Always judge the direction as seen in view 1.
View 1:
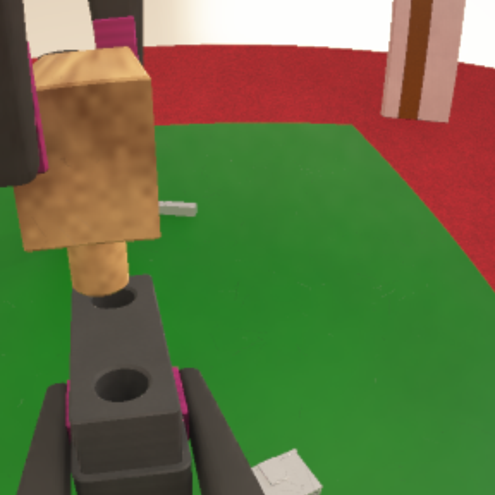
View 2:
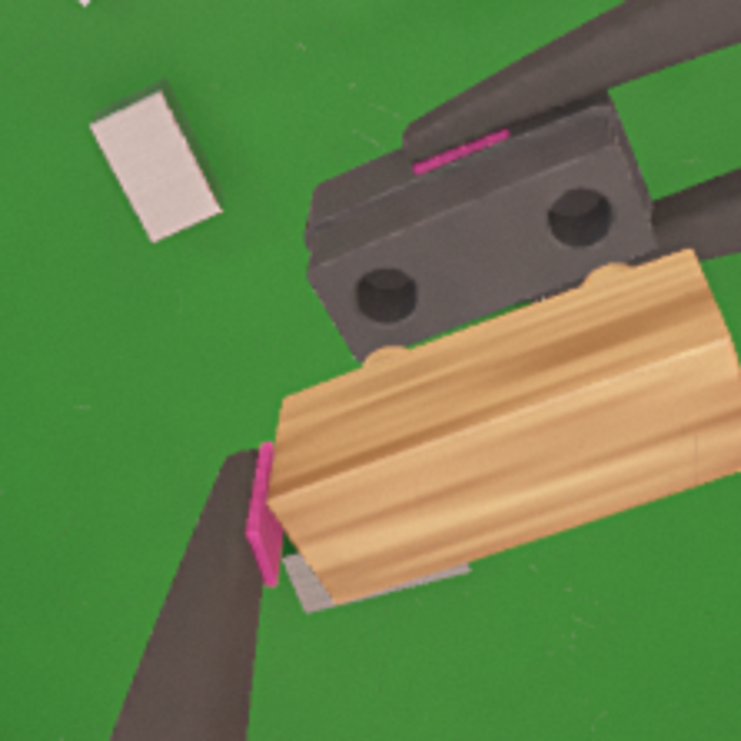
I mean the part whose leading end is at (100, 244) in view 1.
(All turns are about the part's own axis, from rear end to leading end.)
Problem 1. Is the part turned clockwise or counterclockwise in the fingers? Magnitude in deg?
counterclockwise, 15°
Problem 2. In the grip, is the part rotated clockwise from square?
no
